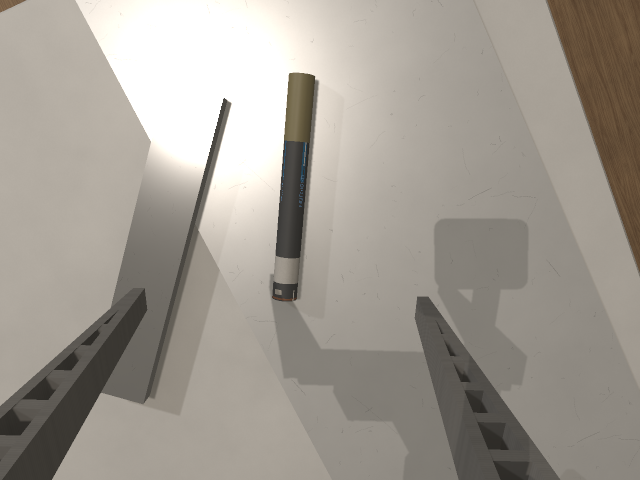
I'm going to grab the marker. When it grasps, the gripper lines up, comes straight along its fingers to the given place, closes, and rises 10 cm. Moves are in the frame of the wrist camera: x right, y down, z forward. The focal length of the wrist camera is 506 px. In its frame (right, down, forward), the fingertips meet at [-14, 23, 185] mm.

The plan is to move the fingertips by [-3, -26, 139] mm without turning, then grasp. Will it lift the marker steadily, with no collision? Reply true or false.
true

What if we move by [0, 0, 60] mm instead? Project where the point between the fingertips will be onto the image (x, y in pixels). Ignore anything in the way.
[290, 287]

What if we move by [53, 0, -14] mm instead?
[434, 308]
